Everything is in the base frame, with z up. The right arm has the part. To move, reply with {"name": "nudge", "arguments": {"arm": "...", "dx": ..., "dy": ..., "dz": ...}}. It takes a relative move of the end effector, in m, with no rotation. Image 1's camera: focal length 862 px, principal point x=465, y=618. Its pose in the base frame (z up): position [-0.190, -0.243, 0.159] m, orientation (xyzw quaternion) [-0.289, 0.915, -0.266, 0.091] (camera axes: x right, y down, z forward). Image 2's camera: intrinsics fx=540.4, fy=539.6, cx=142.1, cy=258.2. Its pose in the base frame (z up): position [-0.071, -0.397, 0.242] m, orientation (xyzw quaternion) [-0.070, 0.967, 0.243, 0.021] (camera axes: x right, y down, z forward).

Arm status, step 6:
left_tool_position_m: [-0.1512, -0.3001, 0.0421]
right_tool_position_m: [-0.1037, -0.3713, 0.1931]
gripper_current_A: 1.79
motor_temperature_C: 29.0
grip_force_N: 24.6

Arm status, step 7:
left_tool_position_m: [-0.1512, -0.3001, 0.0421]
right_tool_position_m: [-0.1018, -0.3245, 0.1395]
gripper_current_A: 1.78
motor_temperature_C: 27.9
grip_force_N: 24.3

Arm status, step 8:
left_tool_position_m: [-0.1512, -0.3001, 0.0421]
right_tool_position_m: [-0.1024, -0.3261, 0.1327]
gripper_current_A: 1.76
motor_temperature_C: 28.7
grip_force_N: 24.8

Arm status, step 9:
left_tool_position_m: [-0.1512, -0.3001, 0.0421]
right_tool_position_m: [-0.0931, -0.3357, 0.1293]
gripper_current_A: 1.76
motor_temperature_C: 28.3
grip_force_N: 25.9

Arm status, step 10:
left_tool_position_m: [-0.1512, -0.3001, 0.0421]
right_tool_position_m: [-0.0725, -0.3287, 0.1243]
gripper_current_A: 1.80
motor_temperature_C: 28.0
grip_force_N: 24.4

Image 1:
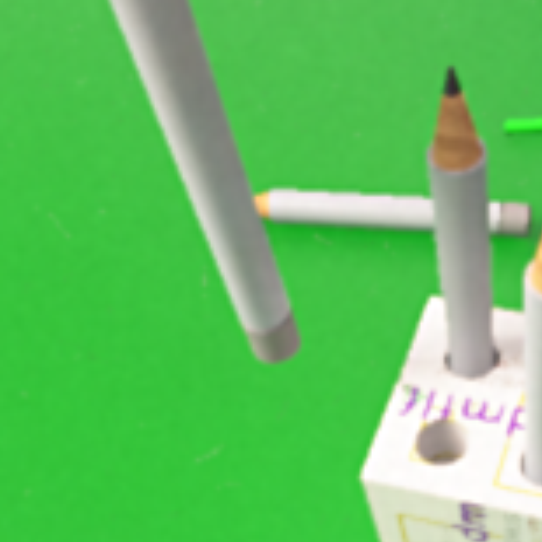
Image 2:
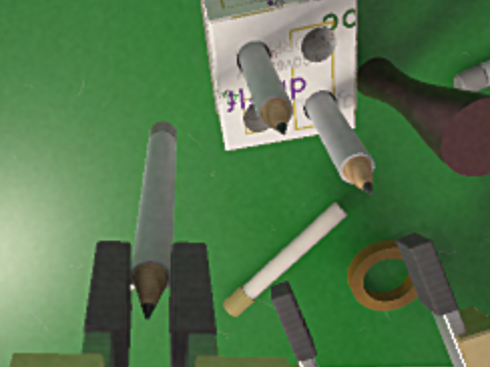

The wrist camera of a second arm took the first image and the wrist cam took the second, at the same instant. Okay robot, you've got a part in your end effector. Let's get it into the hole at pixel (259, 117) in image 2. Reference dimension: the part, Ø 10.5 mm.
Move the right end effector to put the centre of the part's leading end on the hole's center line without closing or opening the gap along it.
{"name": "nudge", "arguments": {"arm": "right", "dx": -0.0378, "dy": -0.0062, "dz": -0.0011}}
